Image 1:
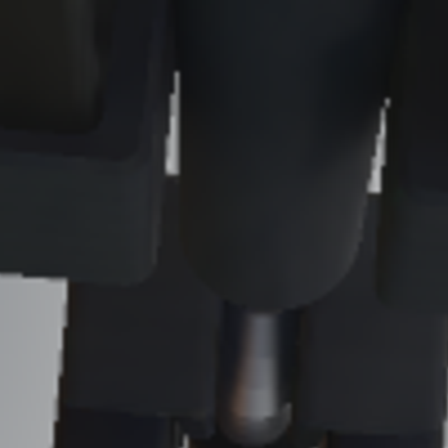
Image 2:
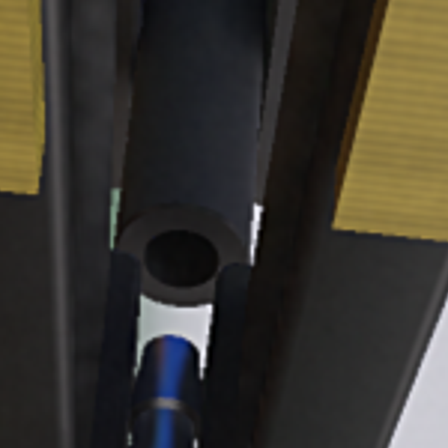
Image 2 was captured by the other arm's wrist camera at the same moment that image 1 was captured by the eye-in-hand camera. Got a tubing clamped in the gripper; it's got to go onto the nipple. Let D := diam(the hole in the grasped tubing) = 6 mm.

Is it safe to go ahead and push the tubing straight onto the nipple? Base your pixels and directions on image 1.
Yes. It's lined up and straight, so push it straight on.
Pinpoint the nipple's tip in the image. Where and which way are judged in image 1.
(264, 284)
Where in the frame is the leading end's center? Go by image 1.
(269, 227)
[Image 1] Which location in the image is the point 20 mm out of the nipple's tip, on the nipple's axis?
(274, 163)
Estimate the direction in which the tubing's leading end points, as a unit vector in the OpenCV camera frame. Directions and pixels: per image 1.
[-0.08, 0.29, 0.95]
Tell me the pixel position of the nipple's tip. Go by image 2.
(171, 355)
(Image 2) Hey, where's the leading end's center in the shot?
(181, 259)
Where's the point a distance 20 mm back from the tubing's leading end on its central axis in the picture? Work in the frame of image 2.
(197, 91)
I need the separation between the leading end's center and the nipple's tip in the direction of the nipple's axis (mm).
10.1
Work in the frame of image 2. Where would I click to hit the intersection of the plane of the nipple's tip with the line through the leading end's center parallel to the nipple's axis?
(171, 355)
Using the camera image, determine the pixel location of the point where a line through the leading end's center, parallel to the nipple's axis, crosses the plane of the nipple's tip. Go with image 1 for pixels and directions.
(264, 284)
